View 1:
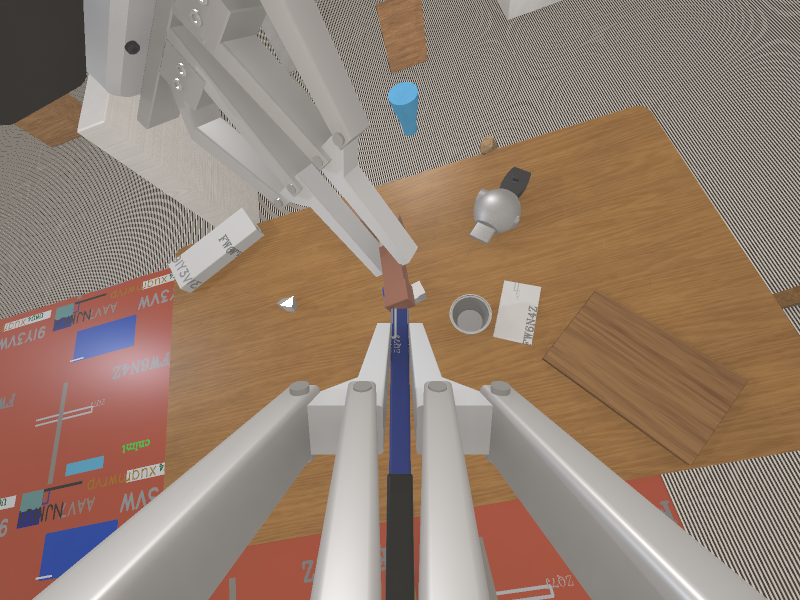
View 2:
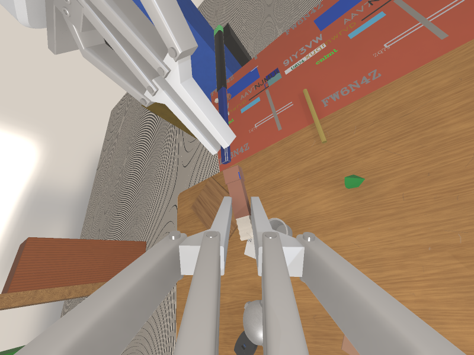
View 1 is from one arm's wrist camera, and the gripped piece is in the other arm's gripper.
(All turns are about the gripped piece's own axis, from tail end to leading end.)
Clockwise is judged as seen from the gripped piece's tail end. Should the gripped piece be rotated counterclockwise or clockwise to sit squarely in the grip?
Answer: clockwise
